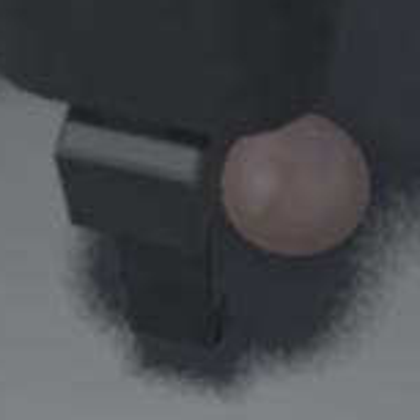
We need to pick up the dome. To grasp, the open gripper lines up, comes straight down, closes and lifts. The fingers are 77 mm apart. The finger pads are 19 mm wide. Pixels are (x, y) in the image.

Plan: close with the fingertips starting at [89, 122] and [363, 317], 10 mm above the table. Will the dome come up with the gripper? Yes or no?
No
